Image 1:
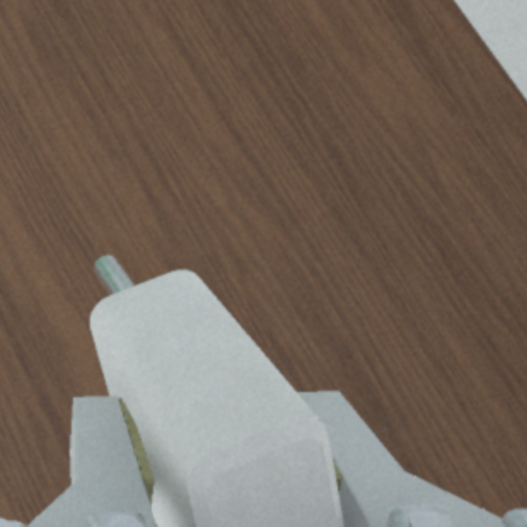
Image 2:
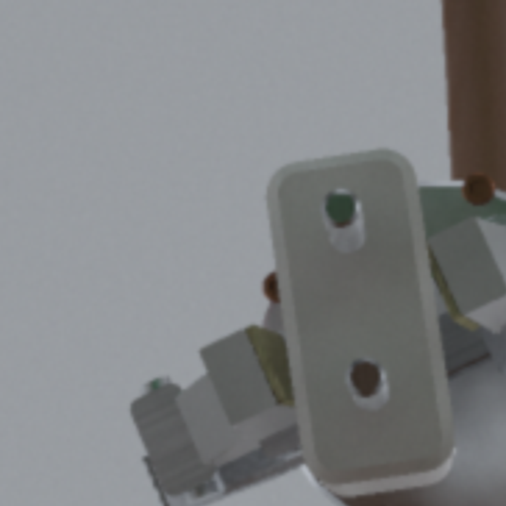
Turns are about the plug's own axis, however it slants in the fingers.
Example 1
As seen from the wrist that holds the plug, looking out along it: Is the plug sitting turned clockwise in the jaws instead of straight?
No
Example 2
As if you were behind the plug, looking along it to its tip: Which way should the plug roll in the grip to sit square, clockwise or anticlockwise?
Clockwise
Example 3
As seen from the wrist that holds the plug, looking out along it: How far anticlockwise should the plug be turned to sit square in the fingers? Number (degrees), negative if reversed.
-16
